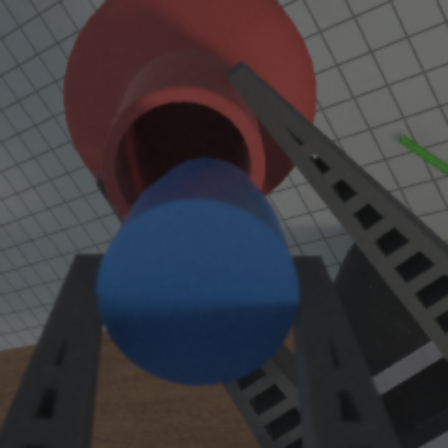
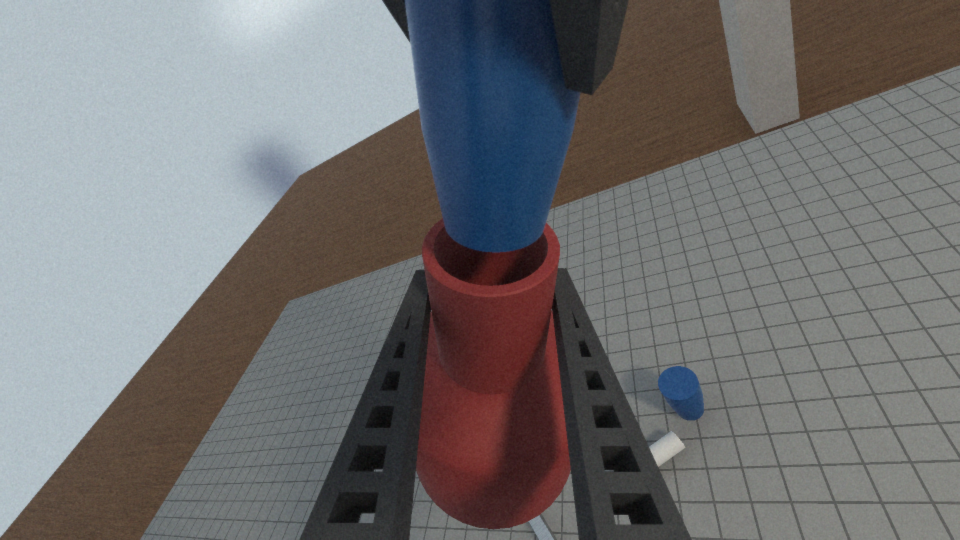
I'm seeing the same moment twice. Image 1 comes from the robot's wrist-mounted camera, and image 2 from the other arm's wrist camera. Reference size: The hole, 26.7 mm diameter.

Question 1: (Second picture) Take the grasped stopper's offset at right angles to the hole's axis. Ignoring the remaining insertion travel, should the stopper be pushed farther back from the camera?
Yes.

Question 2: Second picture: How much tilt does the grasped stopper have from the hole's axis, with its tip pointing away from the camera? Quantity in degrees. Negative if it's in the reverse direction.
-5

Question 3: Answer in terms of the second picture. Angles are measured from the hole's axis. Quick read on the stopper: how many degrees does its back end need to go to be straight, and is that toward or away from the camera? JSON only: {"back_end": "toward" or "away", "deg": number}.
{"back_end": "toward", "deg": 5}

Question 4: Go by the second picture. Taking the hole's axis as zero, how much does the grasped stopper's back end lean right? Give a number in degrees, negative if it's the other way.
1
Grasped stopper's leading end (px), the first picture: (206,211)
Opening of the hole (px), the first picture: (182,168)
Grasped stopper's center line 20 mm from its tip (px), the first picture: (202,247)
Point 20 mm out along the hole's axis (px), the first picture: (179,204)
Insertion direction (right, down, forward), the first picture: [0.03, -0.40, 0.92]
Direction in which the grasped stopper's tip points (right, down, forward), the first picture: [0.06, -0.32, 0.94]
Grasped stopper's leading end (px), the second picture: (494,221)
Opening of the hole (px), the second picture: (490,244)
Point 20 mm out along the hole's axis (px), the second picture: (489,168)
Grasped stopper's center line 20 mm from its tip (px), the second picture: (497,124)
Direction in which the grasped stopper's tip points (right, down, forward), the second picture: [0.00, 0.76, 0.65]
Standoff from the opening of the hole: 11.6 mm
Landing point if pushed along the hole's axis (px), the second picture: (494,263)
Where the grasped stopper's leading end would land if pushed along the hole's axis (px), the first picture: (206,190)

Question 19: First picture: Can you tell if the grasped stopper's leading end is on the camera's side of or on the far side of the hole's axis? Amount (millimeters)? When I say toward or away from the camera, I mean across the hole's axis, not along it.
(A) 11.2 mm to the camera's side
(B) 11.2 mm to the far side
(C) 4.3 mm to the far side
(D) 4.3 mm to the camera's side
C

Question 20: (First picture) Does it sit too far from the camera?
Yes.

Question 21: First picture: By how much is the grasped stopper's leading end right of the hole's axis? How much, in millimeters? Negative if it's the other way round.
4.9

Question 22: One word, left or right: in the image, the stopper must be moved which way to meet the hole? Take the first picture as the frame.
left
